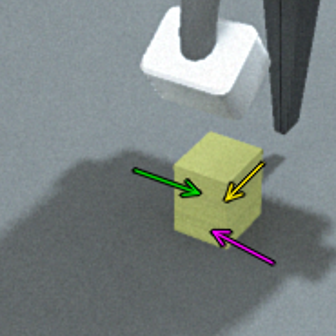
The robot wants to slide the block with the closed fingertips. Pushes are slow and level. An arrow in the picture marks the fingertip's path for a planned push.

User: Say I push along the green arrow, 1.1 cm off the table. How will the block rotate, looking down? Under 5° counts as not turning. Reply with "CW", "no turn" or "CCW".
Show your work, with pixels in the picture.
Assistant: The push goes from (134, 170) to (198, 193).
In the picture, it goes mostly right.
The center of mass is at (218, 189). Projected to the push's height, it's at (218, 200).
The push's line passes through the center of mass.
Pushing right, through the center of mass, slides it with almost no turn.
Answer: no turn
